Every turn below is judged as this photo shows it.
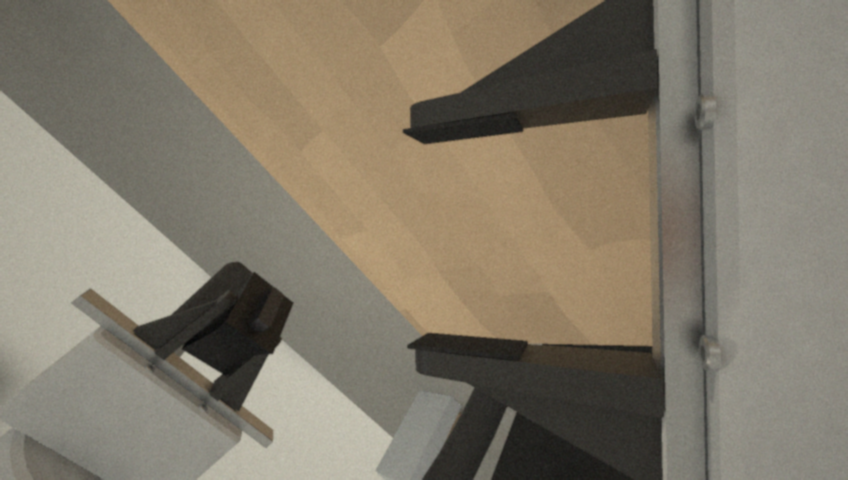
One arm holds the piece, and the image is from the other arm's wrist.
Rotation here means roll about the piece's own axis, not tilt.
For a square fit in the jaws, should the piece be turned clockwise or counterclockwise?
Clockwise
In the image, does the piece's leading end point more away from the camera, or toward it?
Toward
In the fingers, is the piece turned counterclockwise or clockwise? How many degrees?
7° counterclockwise
